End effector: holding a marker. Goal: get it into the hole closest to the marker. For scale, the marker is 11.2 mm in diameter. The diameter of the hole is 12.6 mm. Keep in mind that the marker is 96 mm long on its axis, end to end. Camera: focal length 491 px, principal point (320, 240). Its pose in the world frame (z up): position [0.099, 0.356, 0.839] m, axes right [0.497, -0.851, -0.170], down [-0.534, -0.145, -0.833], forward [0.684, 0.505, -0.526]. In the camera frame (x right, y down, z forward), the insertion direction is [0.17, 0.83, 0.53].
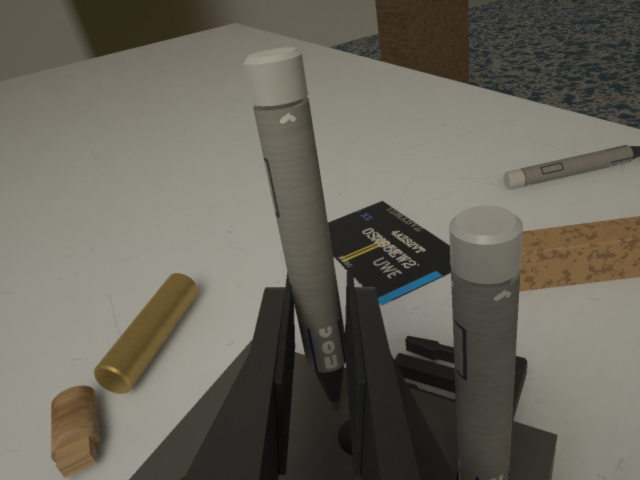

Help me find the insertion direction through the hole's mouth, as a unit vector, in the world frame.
[0.00, 0.00, -1.00]

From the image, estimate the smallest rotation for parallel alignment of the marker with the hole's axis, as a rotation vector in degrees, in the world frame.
[0, -4, 0]

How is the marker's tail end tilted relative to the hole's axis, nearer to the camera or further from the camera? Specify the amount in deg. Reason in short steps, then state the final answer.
If it were straight, the marker would be seen about 39° from end-on
It's seen about 42° from end-on
Its tail end leans 42 - 39 = 3° further from the camera, so its bottom points nearer to the camera
So: further, 3°

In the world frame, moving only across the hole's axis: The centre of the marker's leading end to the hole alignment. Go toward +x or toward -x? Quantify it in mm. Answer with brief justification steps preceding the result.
Move to the right ≈ 4.9 mm, along [0.62, -0.79, 0.00]
Move further from the camera ≈ -8.0 mm, along [0.79, 0.62, 0.00]
x: 4.9 × 0.62 + -8.0 × 0.79 = -3.3 mm
So: -x, 3.3 mm

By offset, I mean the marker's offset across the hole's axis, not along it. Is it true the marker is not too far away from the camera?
No

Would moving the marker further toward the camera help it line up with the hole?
Yes

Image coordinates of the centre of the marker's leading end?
(336, 409)

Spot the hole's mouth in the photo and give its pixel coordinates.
(360, 435)

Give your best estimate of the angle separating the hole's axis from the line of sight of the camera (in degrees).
36°

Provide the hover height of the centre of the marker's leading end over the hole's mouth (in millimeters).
2.6 mm

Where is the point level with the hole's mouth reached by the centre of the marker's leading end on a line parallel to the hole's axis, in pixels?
(338, 415)

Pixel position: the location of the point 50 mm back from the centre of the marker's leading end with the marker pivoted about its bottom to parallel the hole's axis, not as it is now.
(303, 267)

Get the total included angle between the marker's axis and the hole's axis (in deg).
4°
